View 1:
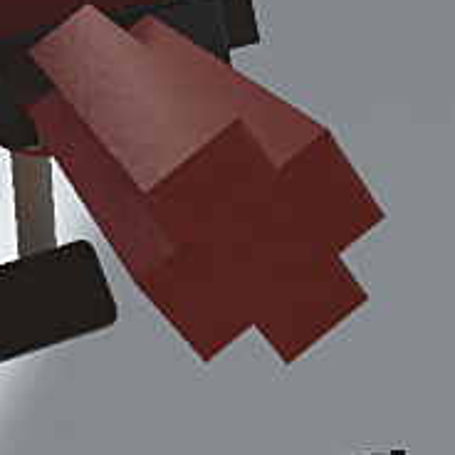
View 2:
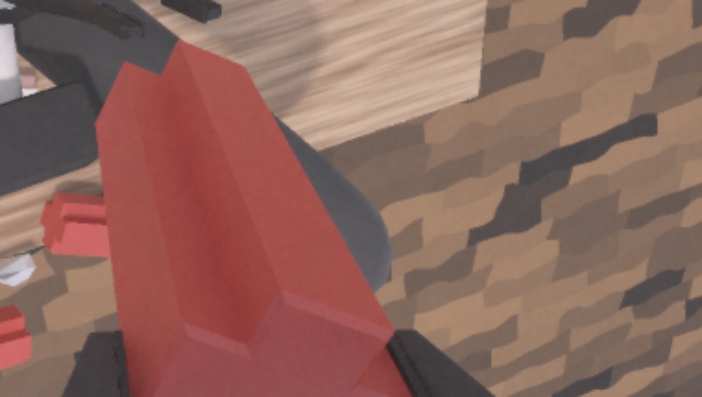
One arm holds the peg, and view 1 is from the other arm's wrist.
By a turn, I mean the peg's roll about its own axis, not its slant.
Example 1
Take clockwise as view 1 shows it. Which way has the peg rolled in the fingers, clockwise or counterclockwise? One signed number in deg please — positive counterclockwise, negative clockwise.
+23

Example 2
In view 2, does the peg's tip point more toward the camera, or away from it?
Away
